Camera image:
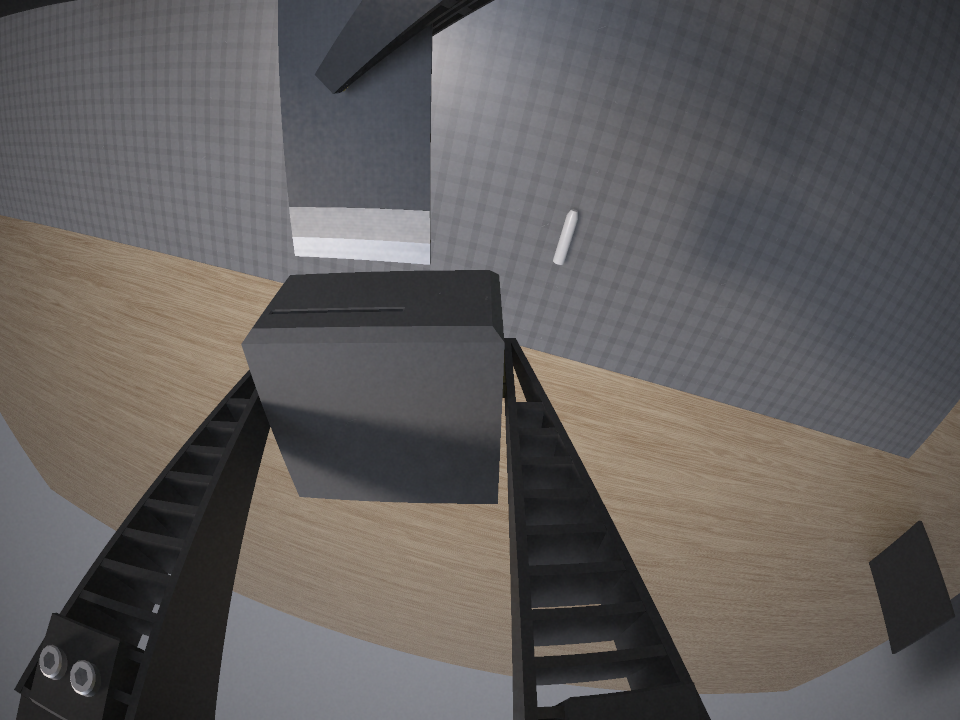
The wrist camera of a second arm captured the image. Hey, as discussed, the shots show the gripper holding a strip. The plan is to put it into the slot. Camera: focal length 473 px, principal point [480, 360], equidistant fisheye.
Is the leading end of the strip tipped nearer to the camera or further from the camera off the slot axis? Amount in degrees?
1° nearer
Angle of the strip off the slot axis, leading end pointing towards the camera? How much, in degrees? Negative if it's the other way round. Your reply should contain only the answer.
1
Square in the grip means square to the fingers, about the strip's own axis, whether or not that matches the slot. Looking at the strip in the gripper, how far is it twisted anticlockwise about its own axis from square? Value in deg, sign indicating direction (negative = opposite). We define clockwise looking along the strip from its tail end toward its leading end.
0
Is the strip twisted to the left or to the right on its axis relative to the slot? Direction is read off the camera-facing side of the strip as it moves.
Left
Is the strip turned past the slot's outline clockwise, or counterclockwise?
clockwise
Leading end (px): [359, 258]
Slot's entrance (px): [334, 310]
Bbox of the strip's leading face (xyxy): [297, 254, 428, 264]
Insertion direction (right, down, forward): [0.00, 0.80, 0.59]
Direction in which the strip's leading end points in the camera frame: [-0.04, 0.83, 0.56]
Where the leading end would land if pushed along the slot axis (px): [366, 308]
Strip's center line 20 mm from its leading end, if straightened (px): [347, 153]
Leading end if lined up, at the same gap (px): [325, 261]
